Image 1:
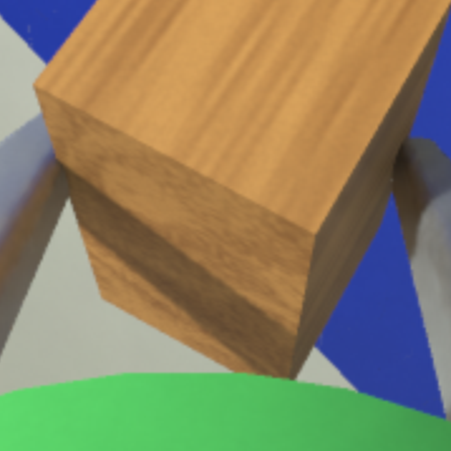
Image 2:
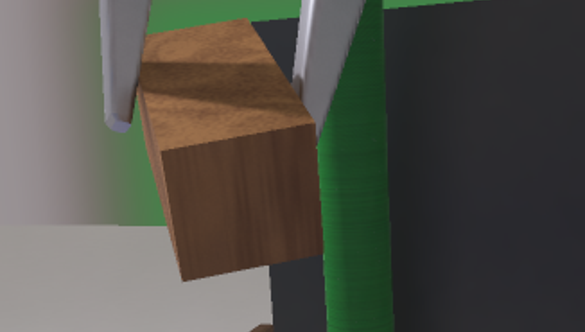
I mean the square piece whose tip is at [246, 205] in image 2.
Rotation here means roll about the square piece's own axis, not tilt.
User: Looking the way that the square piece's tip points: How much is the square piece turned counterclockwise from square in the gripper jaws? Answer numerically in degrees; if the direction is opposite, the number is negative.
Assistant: -25

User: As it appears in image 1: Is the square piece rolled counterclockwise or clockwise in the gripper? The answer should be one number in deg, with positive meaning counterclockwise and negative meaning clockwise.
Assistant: -25
